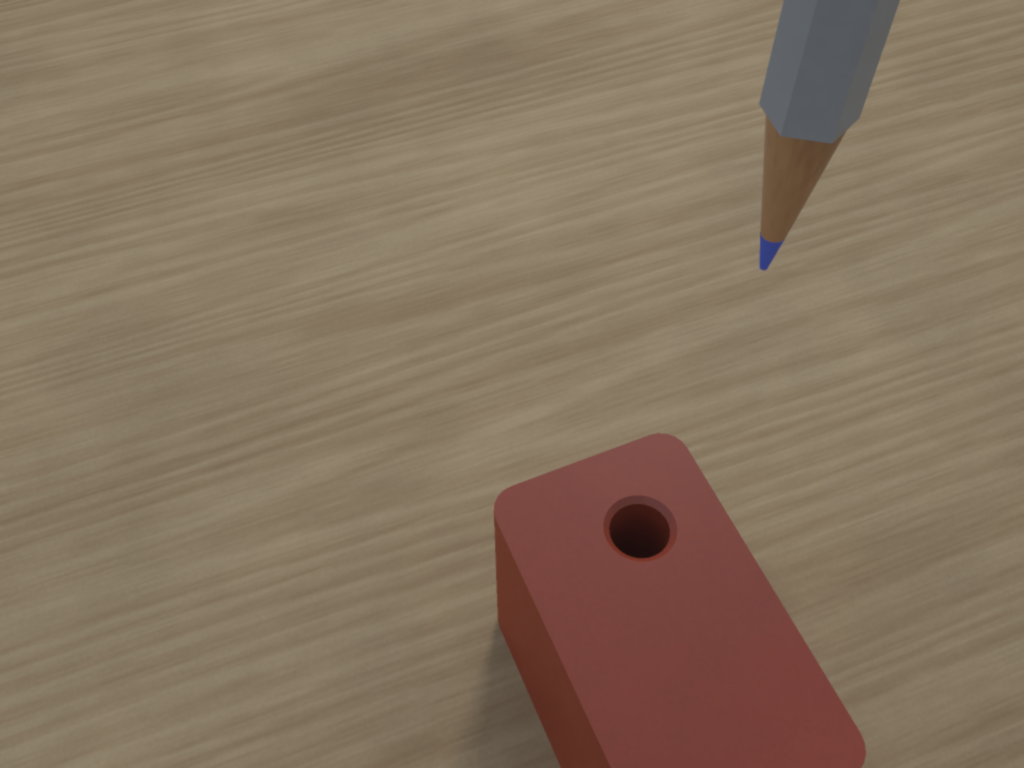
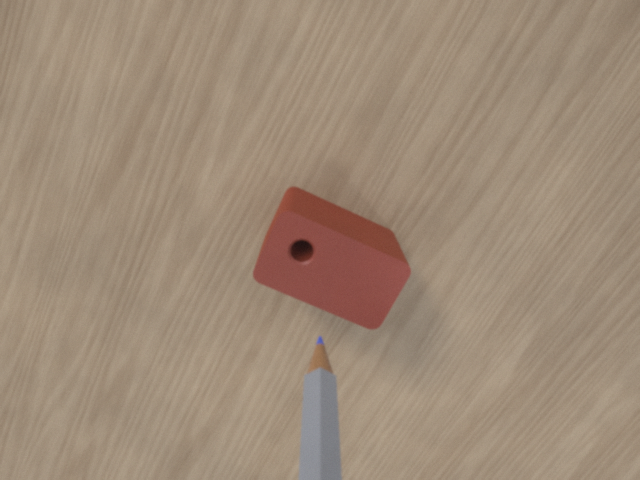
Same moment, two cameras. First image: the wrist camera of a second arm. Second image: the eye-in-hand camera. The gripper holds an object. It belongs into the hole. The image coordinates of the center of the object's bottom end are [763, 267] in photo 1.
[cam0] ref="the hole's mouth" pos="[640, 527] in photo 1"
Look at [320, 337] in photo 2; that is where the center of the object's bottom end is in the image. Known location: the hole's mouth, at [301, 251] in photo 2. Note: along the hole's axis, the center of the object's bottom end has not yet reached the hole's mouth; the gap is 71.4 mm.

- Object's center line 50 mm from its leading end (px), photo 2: [320, 475]
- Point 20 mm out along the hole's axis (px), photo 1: [653, 467]
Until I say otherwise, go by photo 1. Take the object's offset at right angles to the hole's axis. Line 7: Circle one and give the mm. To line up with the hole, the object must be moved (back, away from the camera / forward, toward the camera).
Back, away from the camera, 3.1 mm
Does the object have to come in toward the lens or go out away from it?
out
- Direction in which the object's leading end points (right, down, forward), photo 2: [0.00, -0.33, 0.94]
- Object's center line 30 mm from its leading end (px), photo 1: [831, 33]
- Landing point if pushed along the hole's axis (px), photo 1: [679, 555]
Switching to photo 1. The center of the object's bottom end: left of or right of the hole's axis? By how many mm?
Right, 7.4 mm
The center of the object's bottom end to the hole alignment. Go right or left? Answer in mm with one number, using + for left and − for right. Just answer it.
+7.4
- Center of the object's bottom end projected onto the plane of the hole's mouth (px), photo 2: [320, 251]
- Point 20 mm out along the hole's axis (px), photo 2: [300, 269]
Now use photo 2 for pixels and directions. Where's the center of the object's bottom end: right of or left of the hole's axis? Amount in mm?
Right, 8.0 mm
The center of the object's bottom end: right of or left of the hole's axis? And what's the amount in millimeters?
Right, 8.0 mm
